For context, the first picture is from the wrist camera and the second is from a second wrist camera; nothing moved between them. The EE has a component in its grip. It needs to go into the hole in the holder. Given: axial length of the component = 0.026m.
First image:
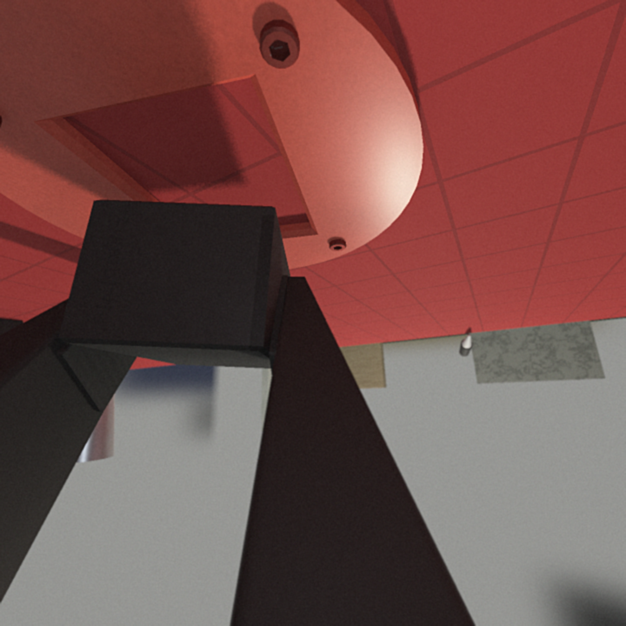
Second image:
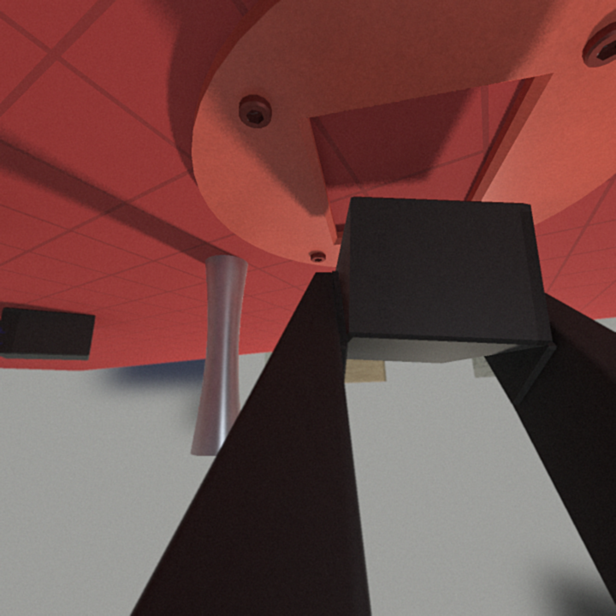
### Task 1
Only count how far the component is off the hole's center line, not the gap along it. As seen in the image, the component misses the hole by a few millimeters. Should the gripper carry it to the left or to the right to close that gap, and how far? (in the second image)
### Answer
To the right, 1.1 mm
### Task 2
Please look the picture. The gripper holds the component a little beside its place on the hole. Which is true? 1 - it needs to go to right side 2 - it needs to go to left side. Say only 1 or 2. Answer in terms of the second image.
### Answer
1
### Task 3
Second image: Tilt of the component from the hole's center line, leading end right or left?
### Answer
right
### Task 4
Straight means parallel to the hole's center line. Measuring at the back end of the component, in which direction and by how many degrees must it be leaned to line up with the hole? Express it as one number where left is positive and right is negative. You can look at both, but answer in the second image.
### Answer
-4°
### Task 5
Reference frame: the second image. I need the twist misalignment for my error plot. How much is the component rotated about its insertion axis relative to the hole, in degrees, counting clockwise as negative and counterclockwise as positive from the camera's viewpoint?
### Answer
-11°
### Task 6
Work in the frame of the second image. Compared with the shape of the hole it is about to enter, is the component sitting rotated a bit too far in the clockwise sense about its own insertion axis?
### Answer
Yes
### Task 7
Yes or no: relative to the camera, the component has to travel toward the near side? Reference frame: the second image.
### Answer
Yes
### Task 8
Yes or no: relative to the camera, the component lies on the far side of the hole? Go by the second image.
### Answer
Yes
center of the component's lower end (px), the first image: (220, 251)
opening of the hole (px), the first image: (214, 193)
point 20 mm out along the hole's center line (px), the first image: (209, 273)
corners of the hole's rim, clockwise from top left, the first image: (49, 127), (249, 85), (312, 232), (197, 246)
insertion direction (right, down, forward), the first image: [-0.03, -0.96, 0.28]
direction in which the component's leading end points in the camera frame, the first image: [0.04, -0.96, 0.26]
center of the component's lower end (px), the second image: (405, 247)
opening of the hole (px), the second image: (403, 190)
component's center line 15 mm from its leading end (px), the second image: (407, 307)
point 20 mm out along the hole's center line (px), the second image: (413, 268)
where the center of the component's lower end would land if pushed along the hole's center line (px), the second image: (400, 202)
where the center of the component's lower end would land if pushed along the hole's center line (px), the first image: (223, 205)
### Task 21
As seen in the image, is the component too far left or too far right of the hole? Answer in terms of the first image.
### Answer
Too far right
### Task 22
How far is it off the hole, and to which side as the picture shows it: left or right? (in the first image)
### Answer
2.1 mm to the right
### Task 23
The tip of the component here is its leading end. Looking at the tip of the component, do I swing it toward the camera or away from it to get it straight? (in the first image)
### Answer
Away
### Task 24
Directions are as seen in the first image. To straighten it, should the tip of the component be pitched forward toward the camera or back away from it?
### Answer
The tip should be pitched back away from the camera.
